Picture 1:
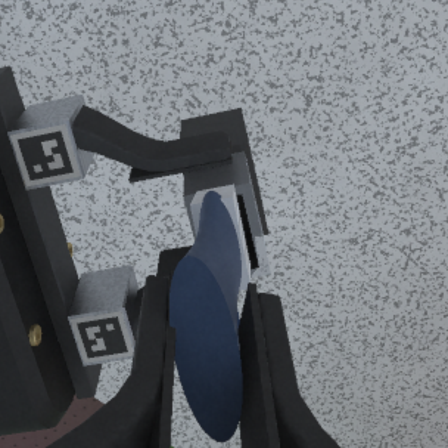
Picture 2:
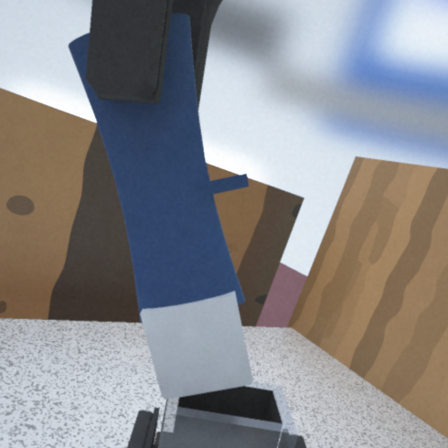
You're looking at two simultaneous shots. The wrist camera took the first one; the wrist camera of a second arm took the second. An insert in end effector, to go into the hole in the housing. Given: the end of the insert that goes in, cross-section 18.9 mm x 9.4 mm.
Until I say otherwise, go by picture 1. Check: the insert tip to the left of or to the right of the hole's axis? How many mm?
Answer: 1 mm left
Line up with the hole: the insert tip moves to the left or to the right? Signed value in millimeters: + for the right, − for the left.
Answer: 1
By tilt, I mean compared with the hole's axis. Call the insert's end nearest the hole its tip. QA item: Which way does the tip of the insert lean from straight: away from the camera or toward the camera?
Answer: The tip leans 21° away from the camera.
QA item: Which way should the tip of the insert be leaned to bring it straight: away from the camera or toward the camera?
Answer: The tip should be leaned 21° toward the camera.
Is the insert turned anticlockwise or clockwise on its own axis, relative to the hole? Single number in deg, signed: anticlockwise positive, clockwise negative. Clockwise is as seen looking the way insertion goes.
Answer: -1
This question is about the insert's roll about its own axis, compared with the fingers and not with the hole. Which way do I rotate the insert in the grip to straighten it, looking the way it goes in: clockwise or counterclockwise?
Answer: clockwise
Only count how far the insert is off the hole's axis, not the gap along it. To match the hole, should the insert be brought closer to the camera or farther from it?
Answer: Farther
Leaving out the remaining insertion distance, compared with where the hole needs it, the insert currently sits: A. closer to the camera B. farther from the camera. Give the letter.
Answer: A
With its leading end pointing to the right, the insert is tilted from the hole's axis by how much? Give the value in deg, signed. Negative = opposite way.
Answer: 3
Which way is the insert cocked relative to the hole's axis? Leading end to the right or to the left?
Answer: Right
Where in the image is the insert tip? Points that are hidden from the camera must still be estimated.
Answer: [223, 226]
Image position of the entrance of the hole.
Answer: [227, 236]
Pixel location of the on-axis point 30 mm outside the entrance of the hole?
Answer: [235, 324]
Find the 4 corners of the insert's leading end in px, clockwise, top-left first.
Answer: [198, 192], [233, 185], [248, 260], [213, 267]
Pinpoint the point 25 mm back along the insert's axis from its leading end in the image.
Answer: [219, 253]
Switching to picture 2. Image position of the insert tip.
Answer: [208, 380]
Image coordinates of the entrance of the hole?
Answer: [229, 398]
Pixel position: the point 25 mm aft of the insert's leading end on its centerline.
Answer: [182, 270]
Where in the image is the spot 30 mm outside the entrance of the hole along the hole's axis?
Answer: [255, 266]
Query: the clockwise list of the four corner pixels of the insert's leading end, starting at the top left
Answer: [170, 377], [247, 363], [251, 384], [165, 399]
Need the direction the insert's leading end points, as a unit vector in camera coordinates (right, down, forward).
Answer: [0.21, 0.96, 0.20]
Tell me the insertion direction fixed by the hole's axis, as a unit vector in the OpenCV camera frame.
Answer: [-0.16, 0.96, 0.21]
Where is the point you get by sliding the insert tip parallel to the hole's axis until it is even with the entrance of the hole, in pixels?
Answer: [205, 394]
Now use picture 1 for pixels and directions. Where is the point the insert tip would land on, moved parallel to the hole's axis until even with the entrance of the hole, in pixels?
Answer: [222, 218]
